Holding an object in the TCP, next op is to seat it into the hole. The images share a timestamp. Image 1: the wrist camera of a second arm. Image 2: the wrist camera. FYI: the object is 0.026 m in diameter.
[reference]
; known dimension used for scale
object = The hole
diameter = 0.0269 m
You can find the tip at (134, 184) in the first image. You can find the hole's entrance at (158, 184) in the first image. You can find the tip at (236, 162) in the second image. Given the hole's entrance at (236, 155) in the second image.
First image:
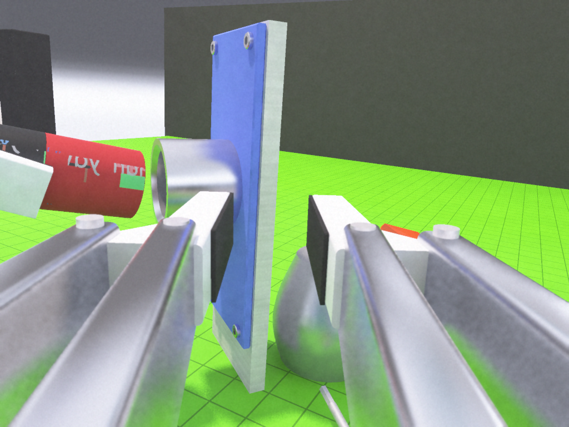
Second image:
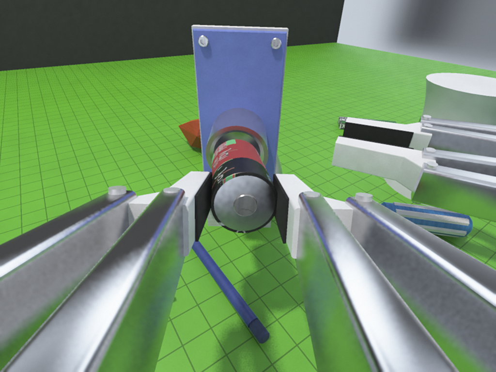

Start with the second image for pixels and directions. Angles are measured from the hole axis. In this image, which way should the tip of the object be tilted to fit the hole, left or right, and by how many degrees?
Right, 6 degrees
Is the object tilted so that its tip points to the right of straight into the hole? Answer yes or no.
no
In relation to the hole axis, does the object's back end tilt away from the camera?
no
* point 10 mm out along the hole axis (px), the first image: (131, 185)
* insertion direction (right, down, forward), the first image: [0.90, -0.06, 0.44]
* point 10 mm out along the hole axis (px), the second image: (236, 164)
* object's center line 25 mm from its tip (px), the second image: (239, 179)
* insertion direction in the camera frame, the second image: [0.01, -0.57, 0.82]
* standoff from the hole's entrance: 8.8 mm
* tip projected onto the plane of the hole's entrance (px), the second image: (236, 154)
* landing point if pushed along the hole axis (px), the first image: (158, 183)
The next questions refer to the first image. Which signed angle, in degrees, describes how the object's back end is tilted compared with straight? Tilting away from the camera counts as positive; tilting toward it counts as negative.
-9°
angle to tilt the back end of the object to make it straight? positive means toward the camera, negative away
-9°
